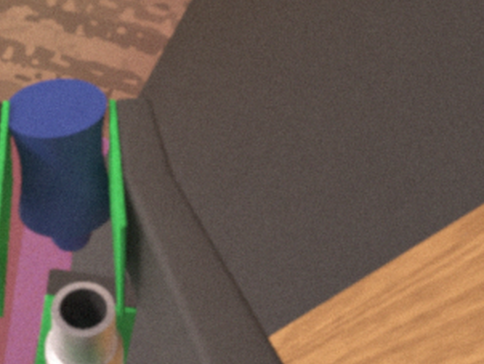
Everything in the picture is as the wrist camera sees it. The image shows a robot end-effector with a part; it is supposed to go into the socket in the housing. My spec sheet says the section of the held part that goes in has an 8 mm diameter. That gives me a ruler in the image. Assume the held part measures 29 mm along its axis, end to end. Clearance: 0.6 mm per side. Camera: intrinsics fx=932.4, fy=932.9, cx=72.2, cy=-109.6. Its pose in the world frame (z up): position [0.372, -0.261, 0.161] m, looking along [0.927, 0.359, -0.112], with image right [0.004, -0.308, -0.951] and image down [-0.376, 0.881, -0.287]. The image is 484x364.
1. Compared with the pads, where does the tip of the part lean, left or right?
right
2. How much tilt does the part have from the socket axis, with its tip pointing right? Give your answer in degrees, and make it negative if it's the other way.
+4.4
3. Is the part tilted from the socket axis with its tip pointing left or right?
right
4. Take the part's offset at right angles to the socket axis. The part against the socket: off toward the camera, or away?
away
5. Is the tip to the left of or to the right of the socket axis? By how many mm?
left, 1.7 mm
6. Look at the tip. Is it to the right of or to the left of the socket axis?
left
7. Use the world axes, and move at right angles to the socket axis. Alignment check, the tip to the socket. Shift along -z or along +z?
-z
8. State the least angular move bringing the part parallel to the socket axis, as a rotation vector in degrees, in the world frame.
[5, -3, -7]
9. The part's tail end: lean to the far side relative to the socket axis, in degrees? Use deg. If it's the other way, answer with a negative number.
+7.4
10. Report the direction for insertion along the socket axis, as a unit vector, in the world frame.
[0.09, 0.94, -0.33]
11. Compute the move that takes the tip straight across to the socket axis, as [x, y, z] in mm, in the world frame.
[-7.1, 0.0, -2.0]
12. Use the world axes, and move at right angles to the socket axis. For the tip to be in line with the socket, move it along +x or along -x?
-x
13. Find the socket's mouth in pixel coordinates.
(83, 308)
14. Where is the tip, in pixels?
(72, 239)
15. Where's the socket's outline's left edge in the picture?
(58, 309)
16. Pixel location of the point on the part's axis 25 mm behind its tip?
(57, 127)
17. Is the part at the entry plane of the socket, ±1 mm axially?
no
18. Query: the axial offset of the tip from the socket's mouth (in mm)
10.0 mm
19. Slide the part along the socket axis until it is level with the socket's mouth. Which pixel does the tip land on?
(73, 277)
